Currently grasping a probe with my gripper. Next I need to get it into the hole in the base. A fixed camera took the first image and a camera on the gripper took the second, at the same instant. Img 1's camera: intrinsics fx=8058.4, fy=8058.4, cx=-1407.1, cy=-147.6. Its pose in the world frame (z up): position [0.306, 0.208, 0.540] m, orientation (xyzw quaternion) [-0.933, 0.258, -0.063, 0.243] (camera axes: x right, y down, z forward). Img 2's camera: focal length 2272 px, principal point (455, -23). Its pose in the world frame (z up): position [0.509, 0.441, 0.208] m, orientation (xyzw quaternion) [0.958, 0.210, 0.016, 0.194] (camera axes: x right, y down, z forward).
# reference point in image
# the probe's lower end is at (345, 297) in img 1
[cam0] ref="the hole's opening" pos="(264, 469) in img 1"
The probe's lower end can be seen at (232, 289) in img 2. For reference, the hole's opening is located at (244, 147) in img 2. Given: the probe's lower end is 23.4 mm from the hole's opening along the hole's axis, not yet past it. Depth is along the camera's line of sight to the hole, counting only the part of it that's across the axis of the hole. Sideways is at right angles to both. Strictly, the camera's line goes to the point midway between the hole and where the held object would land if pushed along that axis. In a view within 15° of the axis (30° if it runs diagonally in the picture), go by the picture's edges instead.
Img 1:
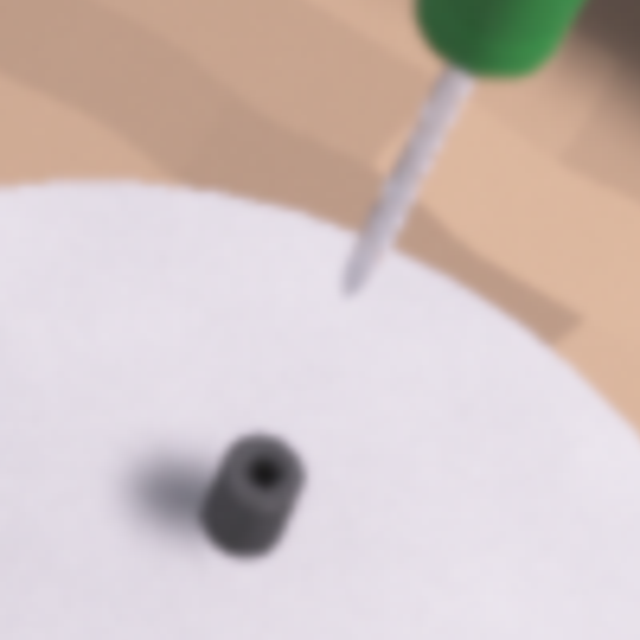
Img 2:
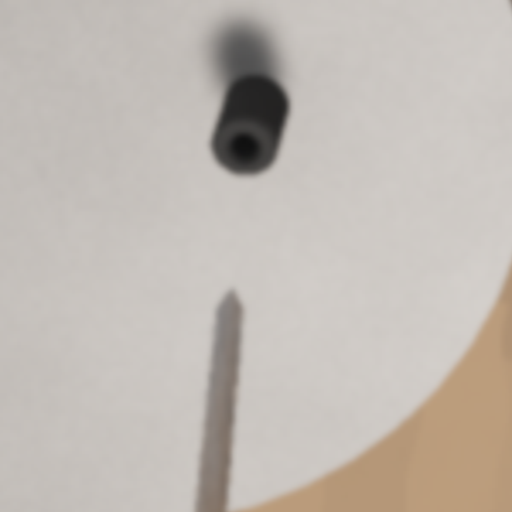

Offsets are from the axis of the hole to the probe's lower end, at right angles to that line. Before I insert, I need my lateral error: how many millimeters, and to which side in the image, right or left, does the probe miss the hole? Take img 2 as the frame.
2.3 mm, right
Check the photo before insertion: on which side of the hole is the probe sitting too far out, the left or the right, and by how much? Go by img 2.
The right, 2.3 mm
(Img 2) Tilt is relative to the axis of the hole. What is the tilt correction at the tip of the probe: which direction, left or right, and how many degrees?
Right, 5°
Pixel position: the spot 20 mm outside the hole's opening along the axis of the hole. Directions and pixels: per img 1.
(316, 343)
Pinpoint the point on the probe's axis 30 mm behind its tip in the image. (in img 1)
(463, 64)
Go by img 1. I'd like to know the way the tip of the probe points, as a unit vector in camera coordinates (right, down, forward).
[-0.06, 0.54, 0.84]
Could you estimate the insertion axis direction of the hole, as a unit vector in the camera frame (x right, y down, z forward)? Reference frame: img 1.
[0.01, 0.49, 0.87]
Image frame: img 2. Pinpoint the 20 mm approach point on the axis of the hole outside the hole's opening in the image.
(208, 263)
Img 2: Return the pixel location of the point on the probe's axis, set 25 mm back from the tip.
(213, 488)
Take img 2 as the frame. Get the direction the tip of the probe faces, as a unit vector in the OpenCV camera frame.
[-0.04, -0.40, 0.92]
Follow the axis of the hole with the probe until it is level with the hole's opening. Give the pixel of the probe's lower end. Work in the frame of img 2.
(270, 151)
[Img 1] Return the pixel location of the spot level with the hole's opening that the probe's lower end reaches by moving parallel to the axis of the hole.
(283, 446)
